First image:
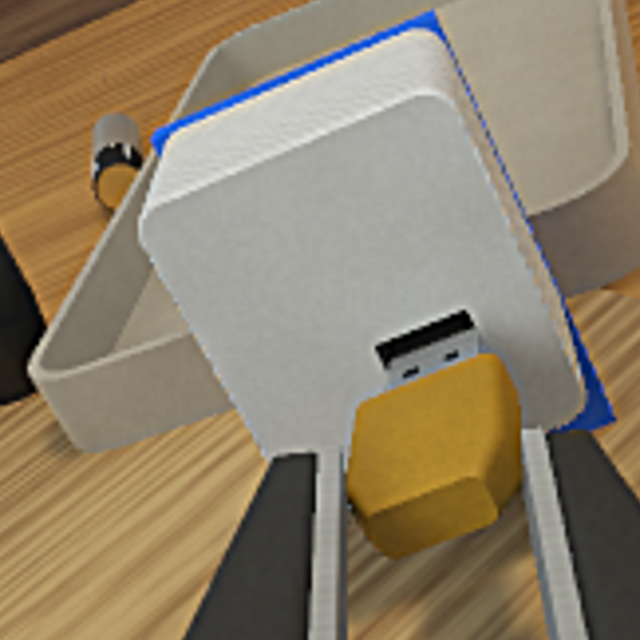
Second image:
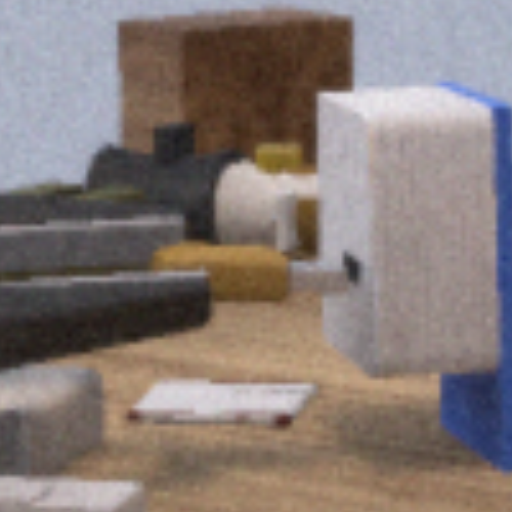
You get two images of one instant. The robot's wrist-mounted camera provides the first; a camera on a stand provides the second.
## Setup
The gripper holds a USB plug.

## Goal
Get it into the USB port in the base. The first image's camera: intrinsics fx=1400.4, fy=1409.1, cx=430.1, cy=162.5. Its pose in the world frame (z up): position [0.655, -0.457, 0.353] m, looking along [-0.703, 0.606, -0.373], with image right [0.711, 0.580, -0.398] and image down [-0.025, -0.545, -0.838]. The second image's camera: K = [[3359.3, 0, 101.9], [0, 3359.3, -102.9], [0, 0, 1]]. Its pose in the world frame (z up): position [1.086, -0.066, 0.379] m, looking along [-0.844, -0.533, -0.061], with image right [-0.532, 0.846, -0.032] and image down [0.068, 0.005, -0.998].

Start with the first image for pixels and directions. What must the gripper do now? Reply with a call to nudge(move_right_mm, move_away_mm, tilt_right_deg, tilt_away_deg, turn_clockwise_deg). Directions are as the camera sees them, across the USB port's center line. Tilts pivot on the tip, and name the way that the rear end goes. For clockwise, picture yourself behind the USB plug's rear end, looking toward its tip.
nudge(-1.3, -1.0, 4, 5, 1)
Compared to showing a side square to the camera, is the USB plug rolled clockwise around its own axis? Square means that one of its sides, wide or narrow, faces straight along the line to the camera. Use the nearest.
No
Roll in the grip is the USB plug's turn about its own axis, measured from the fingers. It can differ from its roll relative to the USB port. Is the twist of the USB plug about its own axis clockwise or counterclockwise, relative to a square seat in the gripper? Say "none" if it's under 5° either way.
Counterclockwise
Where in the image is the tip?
(439, 358)
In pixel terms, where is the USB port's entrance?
(427, 344)
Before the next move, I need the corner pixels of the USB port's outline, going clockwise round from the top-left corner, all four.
(373, 346), (466, 308), (482, 341), (390, 379)
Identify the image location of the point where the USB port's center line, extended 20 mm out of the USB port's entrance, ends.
(435, 435)
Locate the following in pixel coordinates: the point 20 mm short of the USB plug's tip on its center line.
(436, 440)
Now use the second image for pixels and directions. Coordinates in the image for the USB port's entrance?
(352, 269)
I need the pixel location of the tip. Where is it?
(342, 278)
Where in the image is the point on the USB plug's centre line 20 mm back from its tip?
(238, 273)
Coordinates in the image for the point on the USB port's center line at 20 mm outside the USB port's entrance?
(248, 276)
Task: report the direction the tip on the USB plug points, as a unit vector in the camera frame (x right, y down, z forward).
[0.99, 0.06, 0.14]
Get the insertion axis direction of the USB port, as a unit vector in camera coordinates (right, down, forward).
[0.98, -0.04, 0.17]
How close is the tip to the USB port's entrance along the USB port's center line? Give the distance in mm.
2.1 mm
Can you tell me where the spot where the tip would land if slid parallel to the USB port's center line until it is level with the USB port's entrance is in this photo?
(353, 277)
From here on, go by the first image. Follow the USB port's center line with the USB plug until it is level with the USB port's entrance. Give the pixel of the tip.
(438, 350)
